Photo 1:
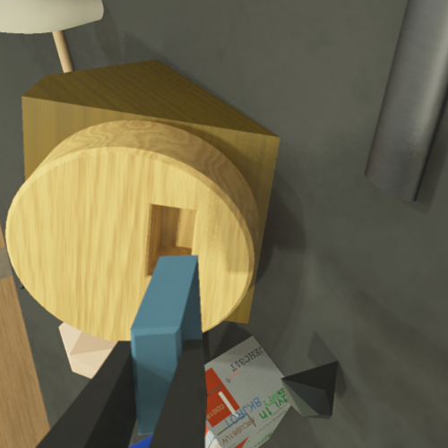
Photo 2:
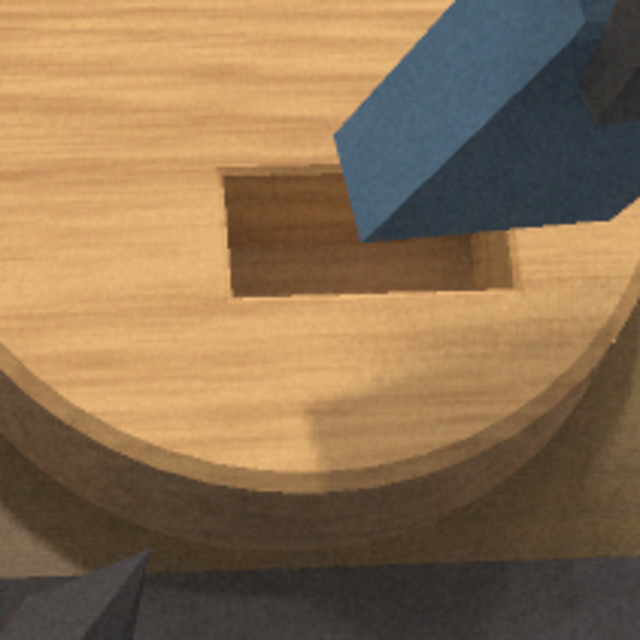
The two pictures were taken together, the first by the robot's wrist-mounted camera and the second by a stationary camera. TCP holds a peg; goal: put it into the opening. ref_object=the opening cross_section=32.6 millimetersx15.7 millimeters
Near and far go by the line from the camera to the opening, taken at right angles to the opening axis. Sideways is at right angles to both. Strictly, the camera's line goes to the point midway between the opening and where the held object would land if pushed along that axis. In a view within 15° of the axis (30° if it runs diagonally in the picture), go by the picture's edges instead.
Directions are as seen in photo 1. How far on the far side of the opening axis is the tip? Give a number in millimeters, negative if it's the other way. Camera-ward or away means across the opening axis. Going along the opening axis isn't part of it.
-6.9
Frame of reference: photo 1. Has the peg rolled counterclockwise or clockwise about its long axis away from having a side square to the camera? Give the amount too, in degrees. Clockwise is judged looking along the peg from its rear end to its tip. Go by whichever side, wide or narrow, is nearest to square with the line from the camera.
counterclockwise, 17°
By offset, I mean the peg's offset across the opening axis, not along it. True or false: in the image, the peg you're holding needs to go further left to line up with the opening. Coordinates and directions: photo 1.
True
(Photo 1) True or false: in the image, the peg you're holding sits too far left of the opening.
False
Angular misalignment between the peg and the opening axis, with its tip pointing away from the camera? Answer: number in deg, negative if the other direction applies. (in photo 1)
+16
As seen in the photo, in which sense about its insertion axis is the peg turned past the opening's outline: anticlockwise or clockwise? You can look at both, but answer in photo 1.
anticlockwise
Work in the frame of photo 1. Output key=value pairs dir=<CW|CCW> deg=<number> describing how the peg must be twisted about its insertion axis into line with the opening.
dir=CW deg=10
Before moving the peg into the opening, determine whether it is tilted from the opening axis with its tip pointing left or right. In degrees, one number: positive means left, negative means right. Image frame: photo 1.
0
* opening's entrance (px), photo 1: (170, 245)
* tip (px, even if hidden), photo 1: (182, 296)
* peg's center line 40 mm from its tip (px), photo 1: (161, 372)
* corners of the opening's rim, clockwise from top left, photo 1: (151, 205), (196, 211), (188, 282), (146, 276)
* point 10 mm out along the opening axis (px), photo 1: (164, 262)
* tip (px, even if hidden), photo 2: (468, 183)
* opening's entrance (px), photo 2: (368, 229)
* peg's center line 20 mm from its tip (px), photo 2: (563, 95)
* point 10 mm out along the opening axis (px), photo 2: (379, 189)
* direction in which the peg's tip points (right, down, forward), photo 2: [-0.29, 0.36, 0.89]
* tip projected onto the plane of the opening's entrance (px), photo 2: (422, 306)
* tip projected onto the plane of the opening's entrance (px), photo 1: (199, 237)
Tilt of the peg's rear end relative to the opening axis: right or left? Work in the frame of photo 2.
right
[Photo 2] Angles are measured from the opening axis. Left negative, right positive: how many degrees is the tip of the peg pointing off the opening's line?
-16°
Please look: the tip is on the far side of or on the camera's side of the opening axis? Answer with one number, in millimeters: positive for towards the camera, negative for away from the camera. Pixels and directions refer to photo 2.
+7.3
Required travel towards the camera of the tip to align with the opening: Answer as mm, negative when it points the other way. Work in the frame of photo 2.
-7.3
